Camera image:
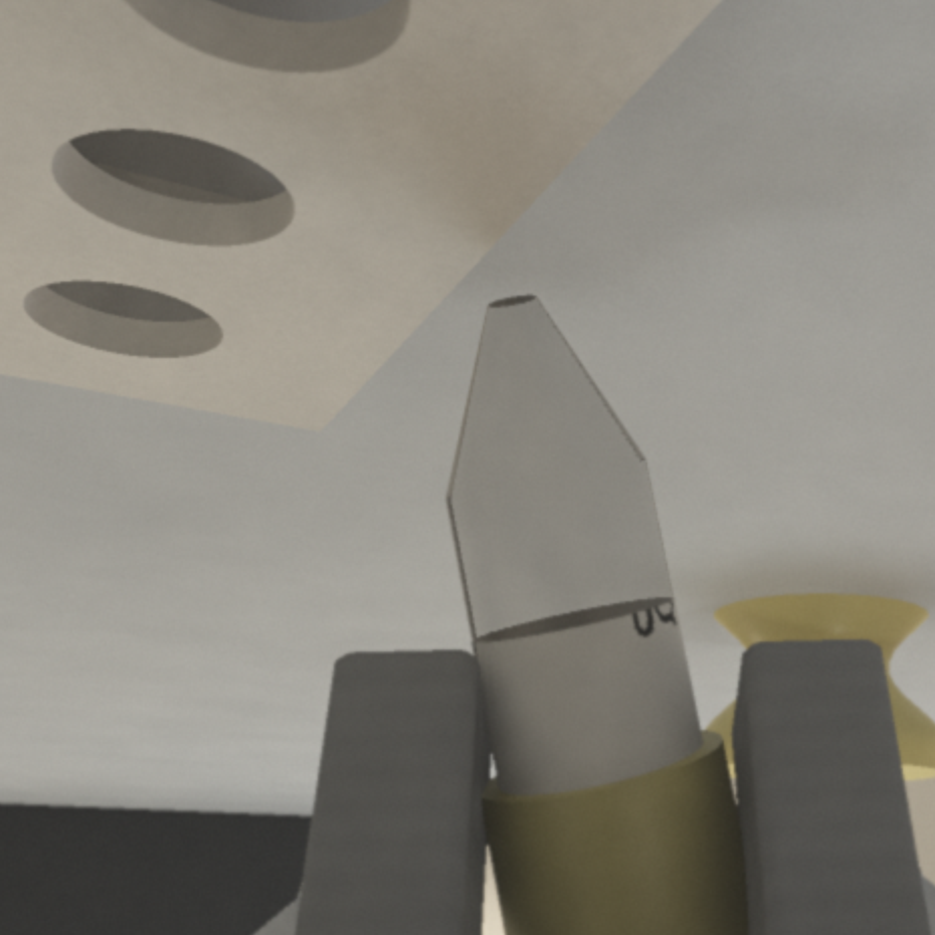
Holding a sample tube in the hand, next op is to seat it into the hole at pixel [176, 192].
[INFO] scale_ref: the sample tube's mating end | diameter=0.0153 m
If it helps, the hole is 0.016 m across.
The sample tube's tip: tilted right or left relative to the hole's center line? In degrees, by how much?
17 degrees left

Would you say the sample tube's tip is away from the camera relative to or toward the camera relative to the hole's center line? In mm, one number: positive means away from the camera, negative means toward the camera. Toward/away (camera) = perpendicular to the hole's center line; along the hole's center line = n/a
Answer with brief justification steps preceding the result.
Tip at [512, 301], hole at [176, 192]
Gap along the axis ≈ 3.2 mm
Pushed straight in, it lands at [515, 263]
Its miss has a component of 20.4 px away from the camera
Scale that way ≈ 6.27 px/mm
Offset = 20.4 / 6.27 = 3.3 mm
Answer: 3.3

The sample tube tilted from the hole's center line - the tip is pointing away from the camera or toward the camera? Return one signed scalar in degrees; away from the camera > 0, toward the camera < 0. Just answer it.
-13

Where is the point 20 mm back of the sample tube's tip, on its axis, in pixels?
[562, 560]

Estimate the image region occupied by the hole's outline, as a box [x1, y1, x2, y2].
[51, 129, 294, 245]

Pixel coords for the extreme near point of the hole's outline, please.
[168, 132]

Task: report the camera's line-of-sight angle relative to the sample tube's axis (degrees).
80

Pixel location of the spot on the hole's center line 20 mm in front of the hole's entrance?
[126, 465]

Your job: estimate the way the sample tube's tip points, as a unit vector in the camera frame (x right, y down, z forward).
[-0.20, -0.98, 0.08]

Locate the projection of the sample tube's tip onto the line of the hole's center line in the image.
[169, 233]

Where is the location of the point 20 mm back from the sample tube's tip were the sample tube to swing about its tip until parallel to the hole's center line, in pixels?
[493, 558]
